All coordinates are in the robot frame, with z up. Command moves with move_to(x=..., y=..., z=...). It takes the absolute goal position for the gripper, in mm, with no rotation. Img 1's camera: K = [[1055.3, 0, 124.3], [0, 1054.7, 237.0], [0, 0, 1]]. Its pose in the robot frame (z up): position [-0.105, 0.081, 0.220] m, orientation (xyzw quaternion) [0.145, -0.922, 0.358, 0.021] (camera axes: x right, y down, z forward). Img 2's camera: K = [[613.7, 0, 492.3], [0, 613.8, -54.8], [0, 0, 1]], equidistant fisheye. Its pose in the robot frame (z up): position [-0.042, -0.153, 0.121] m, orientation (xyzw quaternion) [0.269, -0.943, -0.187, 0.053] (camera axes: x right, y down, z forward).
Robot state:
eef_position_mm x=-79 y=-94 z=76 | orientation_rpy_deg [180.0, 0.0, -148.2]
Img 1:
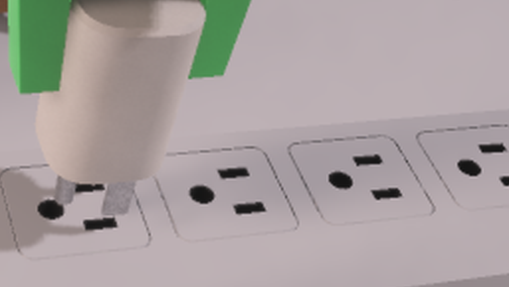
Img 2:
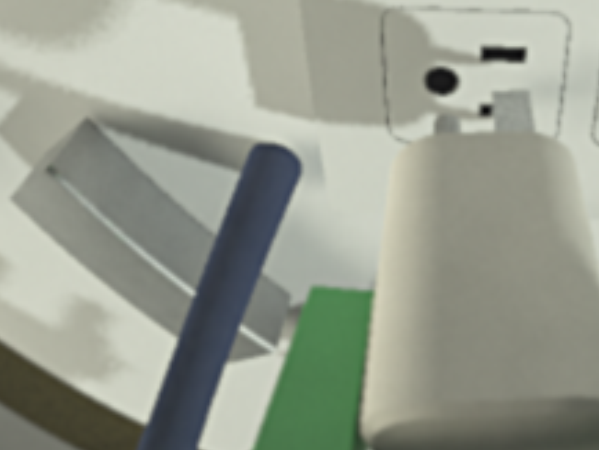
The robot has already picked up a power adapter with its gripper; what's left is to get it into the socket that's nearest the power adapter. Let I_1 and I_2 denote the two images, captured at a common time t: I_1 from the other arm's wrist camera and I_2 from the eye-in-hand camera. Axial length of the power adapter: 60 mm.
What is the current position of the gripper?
x=-79 y=-94 z=76
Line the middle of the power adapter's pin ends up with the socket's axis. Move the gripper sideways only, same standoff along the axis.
move_to(x=-76, y=-96, z=76)
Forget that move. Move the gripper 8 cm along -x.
move_to(x=-159, y=-94, z=76)
